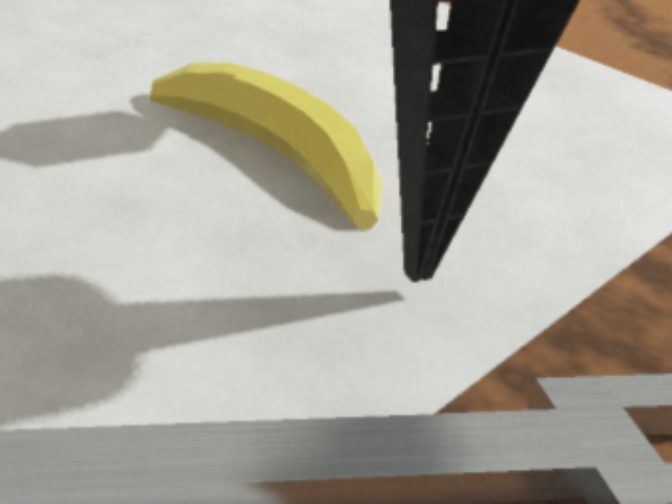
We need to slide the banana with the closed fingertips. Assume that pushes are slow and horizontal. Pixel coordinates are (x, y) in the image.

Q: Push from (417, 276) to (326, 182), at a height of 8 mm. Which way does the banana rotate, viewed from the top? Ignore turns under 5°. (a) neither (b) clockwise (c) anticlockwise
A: a
